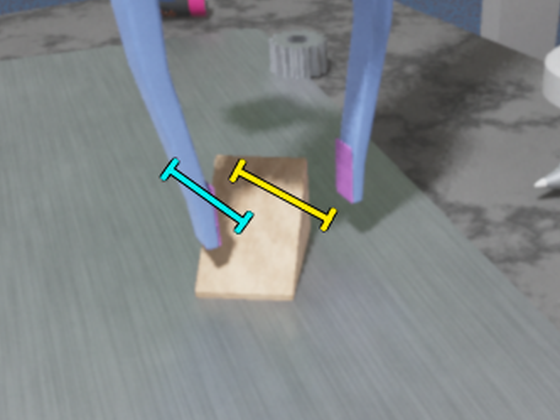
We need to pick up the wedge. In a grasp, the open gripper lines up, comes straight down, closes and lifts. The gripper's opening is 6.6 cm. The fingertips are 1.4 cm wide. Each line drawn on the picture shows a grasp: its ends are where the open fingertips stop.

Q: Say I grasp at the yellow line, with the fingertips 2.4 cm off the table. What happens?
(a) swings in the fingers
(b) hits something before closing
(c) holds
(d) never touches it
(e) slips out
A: e
